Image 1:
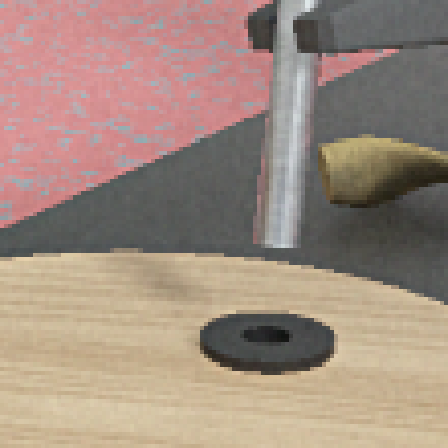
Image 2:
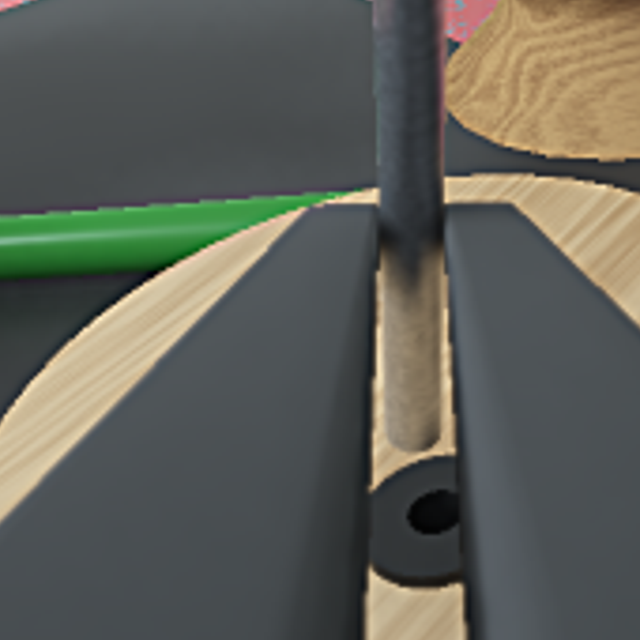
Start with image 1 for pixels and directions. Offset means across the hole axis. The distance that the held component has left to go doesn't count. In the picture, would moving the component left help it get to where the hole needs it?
Yes
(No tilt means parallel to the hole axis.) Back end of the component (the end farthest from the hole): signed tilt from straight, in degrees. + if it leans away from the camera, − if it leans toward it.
16°
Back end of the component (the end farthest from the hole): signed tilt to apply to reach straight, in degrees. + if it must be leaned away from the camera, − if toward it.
-16°
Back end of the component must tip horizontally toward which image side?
Left
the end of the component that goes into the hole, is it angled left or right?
left
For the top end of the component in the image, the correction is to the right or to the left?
left
